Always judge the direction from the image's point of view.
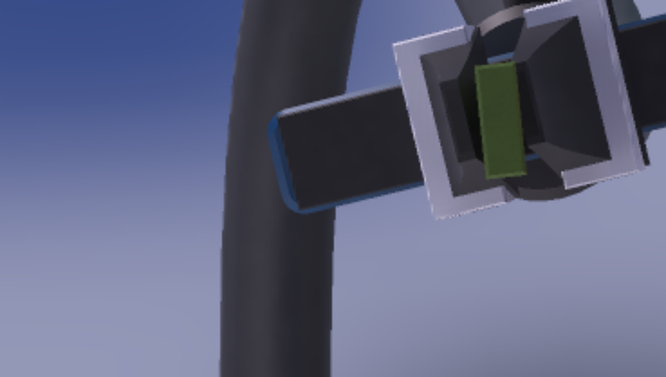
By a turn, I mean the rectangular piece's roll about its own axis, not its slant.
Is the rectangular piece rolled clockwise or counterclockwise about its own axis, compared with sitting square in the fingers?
Clockwise
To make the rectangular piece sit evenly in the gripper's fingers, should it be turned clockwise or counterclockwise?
Counterclockwise
